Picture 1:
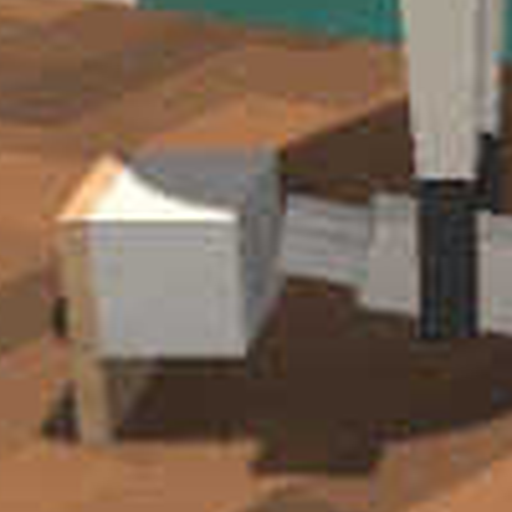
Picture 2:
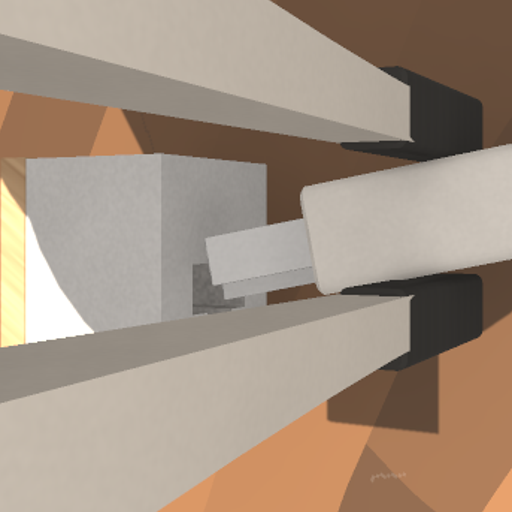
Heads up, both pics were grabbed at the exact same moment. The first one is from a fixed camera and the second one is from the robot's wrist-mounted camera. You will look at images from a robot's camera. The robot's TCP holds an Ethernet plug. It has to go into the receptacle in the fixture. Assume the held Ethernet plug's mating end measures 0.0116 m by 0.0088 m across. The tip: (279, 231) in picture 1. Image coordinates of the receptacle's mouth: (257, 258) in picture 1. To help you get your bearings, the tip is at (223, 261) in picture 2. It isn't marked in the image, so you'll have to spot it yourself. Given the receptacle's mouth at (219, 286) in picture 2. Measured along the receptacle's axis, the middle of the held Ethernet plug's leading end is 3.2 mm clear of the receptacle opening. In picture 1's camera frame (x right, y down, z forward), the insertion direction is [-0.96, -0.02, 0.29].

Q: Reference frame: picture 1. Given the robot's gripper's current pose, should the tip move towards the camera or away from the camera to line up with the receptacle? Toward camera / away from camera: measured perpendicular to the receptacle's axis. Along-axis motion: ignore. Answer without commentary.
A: Towards

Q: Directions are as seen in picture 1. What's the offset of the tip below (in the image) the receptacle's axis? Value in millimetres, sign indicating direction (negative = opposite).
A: -4.5

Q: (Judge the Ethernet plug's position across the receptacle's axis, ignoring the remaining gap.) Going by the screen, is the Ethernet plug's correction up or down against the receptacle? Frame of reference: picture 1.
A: The correction is down on the screen.

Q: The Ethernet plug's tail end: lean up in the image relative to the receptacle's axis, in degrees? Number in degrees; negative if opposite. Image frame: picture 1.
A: -11

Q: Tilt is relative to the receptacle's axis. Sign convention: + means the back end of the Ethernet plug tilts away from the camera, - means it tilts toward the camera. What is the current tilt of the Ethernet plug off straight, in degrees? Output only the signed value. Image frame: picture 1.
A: +16

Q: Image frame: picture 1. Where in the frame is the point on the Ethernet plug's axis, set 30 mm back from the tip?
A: (451, 264)

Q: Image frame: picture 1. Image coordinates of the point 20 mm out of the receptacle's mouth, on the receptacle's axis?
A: (373, 258)

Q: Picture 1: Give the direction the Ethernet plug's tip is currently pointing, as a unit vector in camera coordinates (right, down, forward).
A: [-0.98, -0.19, -0.01]

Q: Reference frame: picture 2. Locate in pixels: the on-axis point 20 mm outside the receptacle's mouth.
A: (336, 291)

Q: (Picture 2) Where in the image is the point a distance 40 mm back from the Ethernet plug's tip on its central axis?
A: (495, 206)

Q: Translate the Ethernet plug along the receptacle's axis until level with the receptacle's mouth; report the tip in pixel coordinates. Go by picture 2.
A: (205, 260)

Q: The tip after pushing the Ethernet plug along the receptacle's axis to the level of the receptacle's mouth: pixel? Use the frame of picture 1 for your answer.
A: (261, 231)
